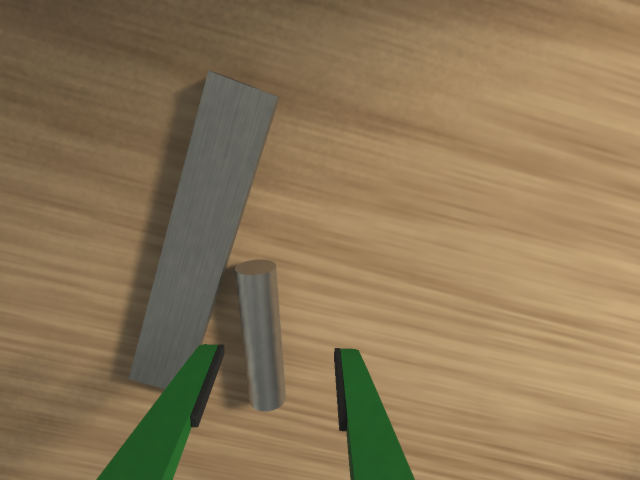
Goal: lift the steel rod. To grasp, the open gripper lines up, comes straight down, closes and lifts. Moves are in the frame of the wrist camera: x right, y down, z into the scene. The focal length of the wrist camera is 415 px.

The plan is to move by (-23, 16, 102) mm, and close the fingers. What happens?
It's held firmly, and lifts cleanly.

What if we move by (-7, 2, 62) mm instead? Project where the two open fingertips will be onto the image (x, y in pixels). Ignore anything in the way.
(237, 321) and (315, 323)

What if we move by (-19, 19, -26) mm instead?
(144, 432) and (276, 436)

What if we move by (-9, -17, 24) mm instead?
(217, 294) and (312, 297)

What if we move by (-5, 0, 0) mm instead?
(210, 348) and (320, 352)
